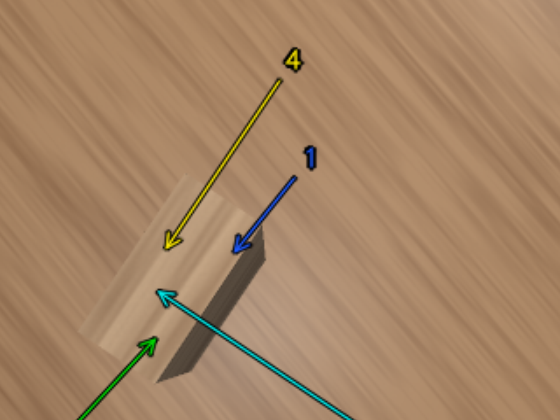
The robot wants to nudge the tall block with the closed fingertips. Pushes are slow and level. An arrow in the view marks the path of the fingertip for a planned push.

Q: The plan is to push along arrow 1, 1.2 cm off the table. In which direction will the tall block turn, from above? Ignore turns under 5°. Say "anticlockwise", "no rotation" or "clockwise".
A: no rotation
